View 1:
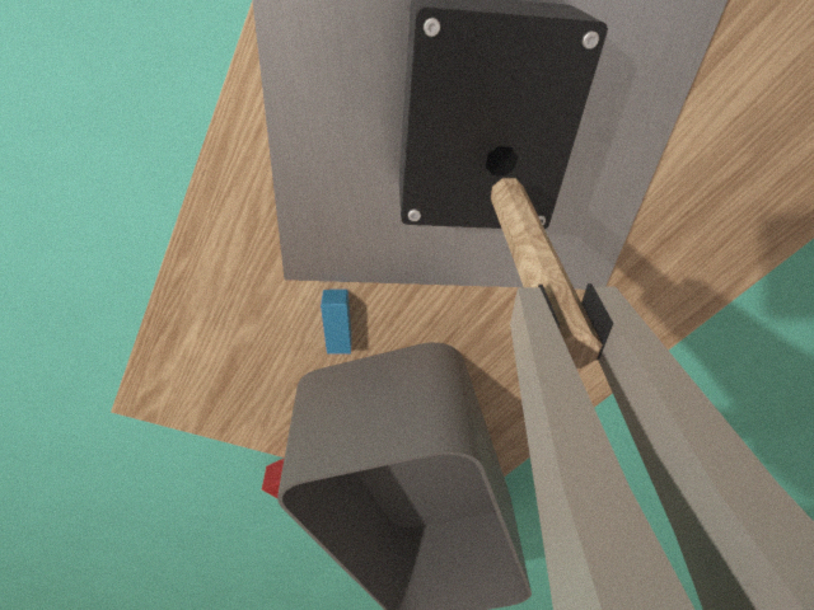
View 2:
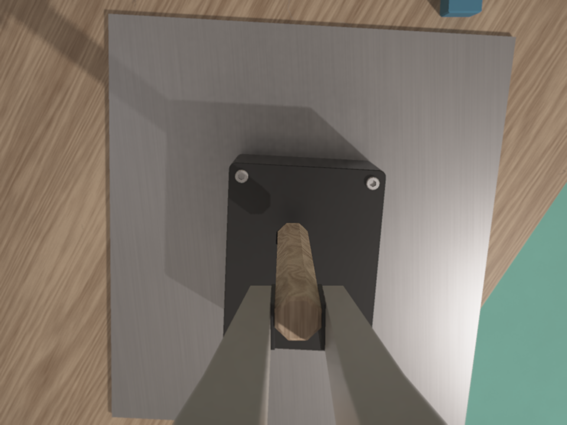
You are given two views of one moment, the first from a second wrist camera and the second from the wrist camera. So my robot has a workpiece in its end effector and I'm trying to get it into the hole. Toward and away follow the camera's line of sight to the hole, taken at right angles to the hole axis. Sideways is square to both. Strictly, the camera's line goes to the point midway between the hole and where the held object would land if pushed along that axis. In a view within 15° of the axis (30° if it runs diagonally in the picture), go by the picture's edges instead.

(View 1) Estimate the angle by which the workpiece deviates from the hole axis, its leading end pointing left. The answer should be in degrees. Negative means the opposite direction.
0.0
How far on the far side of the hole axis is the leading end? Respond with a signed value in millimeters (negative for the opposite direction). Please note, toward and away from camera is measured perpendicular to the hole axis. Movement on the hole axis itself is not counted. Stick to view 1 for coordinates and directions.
4
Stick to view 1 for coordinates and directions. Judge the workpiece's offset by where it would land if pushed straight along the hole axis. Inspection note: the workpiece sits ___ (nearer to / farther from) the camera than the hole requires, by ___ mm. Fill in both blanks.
Farther from, 4 mm
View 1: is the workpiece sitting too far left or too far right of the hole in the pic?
too far left
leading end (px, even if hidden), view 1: (506, 191)
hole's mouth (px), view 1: (501, 161)
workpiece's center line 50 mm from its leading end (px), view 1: (540, 270)
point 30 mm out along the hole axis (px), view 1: (518, 197)
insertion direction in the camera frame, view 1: [-0.05, -0.63, 0.77]
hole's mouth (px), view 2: (290, 238)
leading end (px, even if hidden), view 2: (292, 236)
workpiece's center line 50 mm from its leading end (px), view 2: (295, 276)
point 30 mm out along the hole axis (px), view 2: (291, 258)
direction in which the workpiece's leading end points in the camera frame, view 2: [0.00, -0.20, 0.98]
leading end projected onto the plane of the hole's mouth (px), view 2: (292, 227)
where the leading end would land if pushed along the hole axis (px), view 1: (498, 172)
